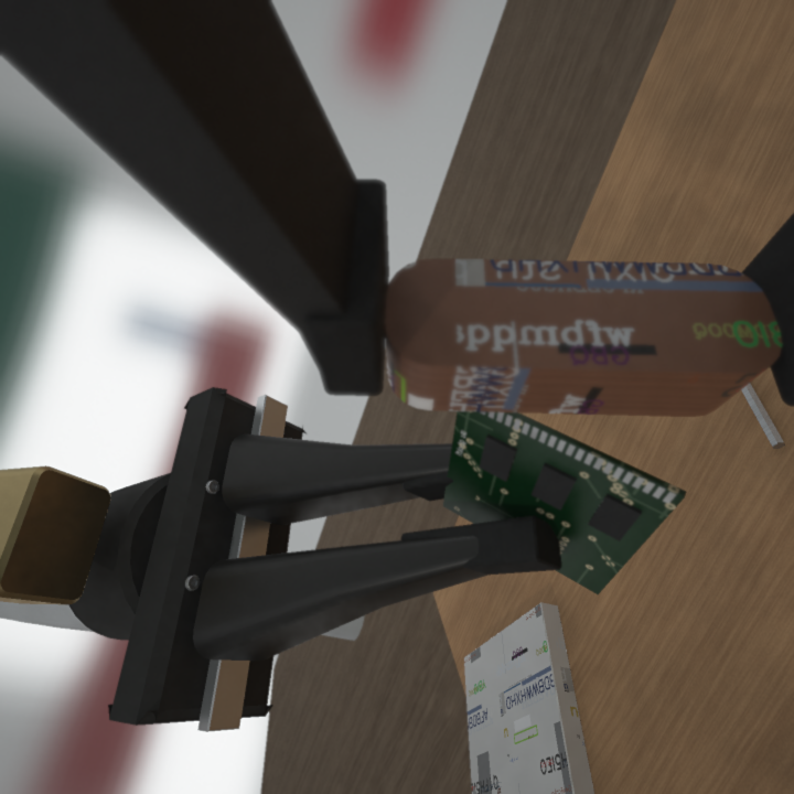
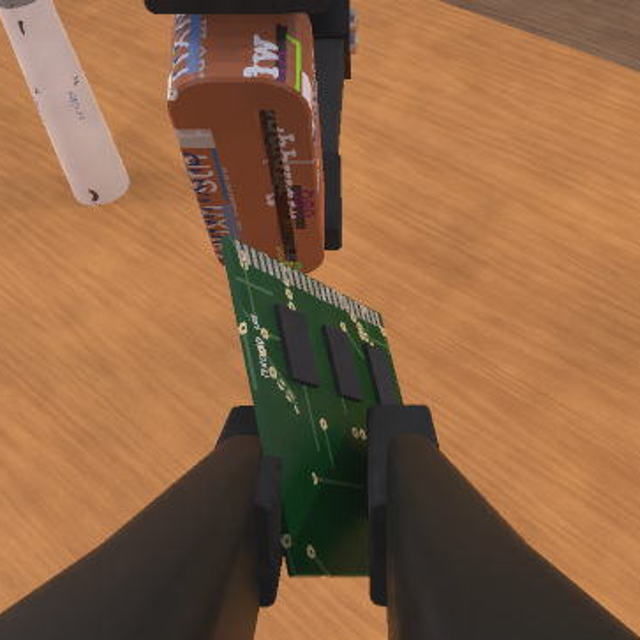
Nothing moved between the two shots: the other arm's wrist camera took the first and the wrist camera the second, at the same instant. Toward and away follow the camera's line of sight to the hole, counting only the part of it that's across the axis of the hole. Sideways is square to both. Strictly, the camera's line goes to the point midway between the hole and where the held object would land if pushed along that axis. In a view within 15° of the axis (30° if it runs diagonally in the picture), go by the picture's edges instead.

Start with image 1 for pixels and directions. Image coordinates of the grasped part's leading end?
(564, 436)

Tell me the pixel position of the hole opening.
(557, 382)

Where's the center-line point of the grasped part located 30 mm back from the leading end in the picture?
(534, 506)

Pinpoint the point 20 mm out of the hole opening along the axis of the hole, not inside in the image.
(533, 426)

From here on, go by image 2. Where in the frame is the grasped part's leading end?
(310, 279)

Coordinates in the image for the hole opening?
(280, 199)

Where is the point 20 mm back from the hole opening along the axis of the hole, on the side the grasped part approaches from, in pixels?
(278, 301)

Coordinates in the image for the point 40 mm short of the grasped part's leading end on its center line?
(359, 493)

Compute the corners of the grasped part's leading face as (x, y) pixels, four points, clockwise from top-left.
(221, 238), (229, 234), (378, 311), (372, 314)

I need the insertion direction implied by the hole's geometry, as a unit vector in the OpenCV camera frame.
[-0.01, -0.95, 0.30]

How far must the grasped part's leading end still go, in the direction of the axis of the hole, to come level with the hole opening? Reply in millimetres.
13.7 mm

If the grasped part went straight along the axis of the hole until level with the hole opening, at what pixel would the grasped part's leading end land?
(310, 212)

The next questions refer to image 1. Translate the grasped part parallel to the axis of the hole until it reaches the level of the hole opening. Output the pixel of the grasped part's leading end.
(586, 407)

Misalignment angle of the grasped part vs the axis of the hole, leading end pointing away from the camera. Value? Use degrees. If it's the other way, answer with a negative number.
10

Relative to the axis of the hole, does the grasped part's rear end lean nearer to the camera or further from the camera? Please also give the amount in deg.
Nearer, 10°

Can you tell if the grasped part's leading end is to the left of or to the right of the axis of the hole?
Right

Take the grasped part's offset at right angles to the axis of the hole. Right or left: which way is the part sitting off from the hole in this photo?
right

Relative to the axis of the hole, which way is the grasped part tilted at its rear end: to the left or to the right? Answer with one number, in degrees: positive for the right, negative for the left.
7

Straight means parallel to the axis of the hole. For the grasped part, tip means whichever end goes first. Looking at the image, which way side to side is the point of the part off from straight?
Left

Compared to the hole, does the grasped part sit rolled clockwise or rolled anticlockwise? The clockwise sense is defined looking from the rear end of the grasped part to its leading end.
Anticlockwise

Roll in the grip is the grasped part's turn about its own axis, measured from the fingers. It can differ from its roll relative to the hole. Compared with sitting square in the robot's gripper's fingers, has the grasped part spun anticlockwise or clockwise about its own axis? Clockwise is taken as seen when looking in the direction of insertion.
Anticlockwise

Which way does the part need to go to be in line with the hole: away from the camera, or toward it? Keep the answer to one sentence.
It needs to go away from the camera.

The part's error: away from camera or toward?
Toward the camera.

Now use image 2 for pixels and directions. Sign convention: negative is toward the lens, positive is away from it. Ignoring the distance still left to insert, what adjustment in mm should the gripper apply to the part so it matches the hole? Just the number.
-4.1
